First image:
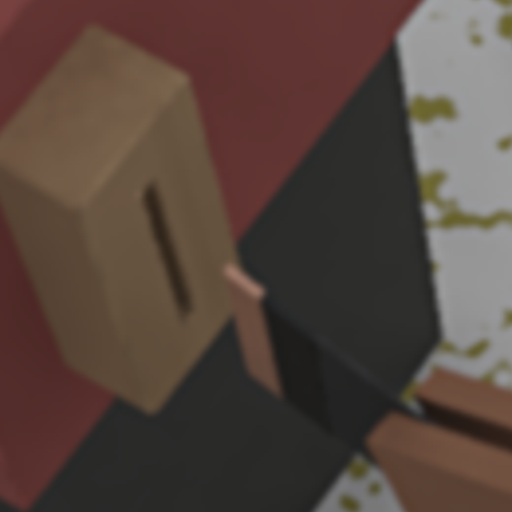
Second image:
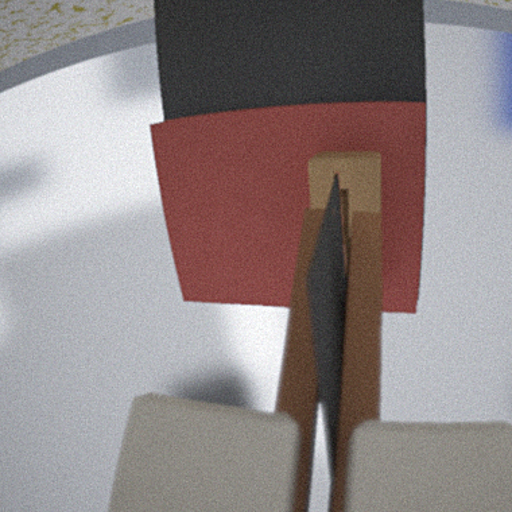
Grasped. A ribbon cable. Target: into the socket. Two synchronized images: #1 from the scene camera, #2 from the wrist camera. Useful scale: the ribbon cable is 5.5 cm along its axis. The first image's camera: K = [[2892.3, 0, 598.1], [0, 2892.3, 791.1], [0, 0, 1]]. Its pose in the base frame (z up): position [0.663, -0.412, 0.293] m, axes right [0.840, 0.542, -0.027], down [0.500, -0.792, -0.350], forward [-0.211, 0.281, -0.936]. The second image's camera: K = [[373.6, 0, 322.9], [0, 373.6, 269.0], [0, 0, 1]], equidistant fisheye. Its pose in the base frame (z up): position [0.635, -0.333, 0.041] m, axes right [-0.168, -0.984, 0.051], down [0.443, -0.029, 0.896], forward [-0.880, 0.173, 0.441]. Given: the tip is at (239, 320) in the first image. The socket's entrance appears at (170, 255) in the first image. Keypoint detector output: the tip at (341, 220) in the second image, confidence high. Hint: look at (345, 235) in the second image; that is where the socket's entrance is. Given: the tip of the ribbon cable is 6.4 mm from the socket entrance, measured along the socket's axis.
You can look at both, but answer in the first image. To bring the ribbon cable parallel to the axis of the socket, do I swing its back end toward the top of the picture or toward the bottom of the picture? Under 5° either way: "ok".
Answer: Up

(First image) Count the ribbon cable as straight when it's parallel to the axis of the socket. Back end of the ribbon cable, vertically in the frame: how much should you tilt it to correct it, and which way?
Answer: 7°, up

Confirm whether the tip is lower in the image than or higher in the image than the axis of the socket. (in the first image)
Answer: Lower

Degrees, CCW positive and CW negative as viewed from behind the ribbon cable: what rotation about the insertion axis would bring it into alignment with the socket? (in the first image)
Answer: -2°

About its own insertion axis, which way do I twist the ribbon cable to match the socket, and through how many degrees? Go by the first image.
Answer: Clockwise, through 2 degrees.

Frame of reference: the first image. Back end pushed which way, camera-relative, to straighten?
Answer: Toward the camera.

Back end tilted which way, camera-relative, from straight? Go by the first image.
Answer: Away from the camera.

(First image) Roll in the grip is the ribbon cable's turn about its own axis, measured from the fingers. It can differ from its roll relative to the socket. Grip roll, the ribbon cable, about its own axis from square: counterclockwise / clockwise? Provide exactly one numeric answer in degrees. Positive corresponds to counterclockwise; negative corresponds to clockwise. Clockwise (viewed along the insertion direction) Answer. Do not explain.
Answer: 8

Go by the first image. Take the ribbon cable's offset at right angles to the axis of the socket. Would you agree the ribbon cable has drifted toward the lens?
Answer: No
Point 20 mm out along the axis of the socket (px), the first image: (357, 362)
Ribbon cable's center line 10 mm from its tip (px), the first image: (324, 386)
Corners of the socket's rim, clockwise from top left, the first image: (154, 180), (195, 311), (184, 324), (143, 194)
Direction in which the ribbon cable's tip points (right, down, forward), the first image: [-0.78, -0.61, 0.16]
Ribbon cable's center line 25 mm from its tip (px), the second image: (337, 262)
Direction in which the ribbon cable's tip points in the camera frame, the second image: [0.07, -0.37, 0.93]
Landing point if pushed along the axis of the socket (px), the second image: (344, 211)
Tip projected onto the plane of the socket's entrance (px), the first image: (181, 287)
